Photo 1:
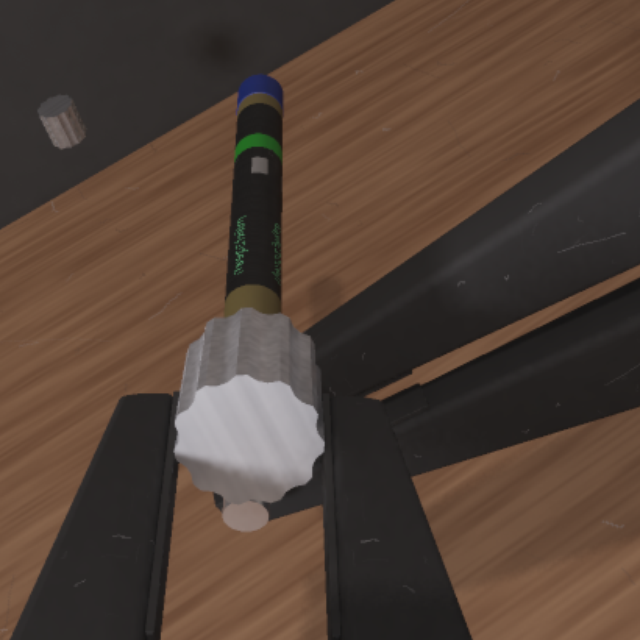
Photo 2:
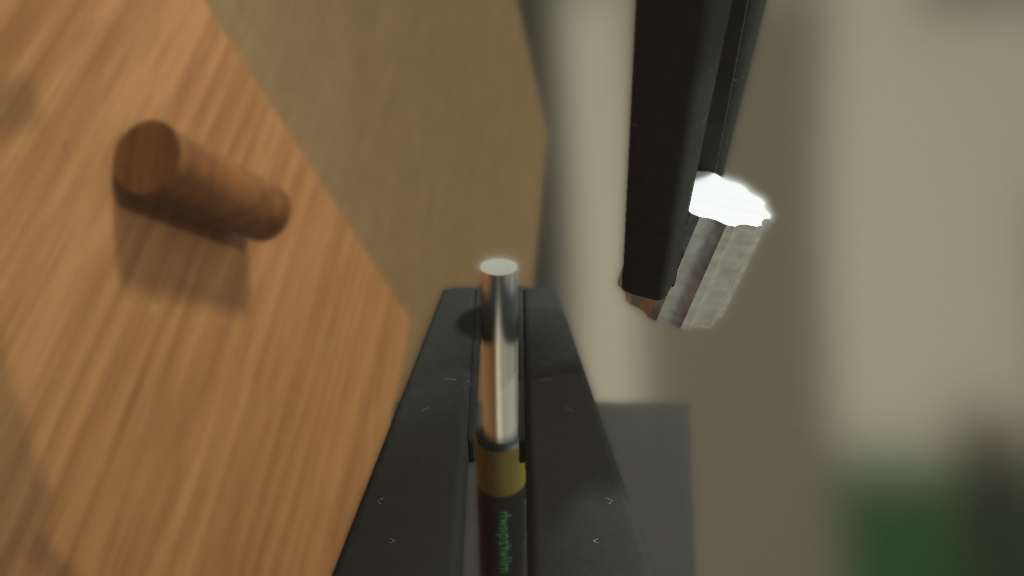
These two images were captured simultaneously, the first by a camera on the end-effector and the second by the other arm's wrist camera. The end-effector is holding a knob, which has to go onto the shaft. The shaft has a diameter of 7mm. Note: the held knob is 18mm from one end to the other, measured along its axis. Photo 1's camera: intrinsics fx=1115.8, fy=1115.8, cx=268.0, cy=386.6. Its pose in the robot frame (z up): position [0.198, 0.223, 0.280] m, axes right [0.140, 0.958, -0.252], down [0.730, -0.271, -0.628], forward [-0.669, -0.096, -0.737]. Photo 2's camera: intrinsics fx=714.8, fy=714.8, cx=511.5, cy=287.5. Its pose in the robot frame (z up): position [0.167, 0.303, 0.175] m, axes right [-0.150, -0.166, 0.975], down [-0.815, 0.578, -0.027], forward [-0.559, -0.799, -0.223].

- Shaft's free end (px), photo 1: (245, 516)
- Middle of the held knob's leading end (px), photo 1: (252, 369)
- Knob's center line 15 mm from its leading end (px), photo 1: (249, 427)
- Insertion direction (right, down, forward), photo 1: [0.01, -0.67, 0.74]
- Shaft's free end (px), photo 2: (498, 266)
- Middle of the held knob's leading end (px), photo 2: (669, 295)
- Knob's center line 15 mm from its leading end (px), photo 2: (703, 215)
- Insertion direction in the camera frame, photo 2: [0.00, 0.88, 0.48]
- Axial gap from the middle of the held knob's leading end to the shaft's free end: 2.2 mm
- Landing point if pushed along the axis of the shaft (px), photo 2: (668, 307)
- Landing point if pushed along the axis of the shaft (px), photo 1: (253, 358)

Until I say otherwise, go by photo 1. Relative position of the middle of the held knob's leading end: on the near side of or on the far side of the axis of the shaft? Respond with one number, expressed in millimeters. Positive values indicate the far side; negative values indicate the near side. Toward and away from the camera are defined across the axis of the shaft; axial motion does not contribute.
-31.4

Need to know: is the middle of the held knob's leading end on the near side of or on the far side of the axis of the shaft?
Near side

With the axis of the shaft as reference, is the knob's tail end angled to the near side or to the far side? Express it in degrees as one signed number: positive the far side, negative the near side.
-14

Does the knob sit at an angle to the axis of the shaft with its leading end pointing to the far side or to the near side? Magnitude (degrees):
Far side, 14°

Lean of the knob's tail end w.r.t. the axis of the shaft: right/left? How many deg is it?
Left, 1°
